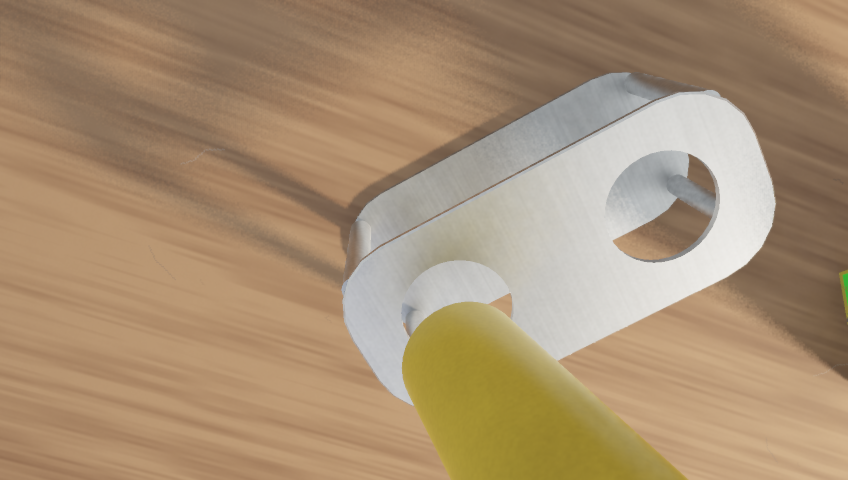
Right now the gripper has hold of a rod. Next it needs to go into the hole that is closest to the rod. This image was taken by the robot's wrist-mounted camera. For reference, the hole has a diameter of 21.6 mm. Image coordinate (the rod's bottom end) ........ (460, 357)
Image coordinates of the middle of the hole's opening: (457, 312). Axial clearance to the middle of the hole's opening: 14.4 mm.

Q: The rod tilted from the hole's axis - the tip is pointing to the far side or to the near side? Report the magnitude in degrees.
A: 4° to the far side
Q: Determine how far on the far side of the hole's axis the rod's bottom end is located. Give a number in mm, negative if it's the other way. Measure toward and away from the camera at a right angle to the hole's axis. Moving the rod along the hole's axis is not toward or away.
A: 1.2
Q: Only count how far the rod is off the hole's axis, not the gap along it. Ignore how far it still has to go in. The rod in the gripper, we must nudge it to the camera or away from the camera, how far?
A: To the camera, 1.2 mm.
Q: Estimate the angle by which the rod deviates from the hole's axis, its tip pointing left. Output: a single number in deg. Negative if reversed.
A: 12
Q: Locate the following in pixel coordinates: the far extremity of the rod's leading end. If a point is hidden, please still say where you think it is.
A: (471, 401)
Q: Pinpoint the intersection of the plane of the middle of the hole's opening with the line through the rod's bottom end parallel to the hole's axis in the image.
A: (451, 320)
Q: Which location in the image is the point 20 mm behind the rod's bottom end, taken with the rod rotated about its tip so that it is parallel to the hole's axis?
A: (476, 427)
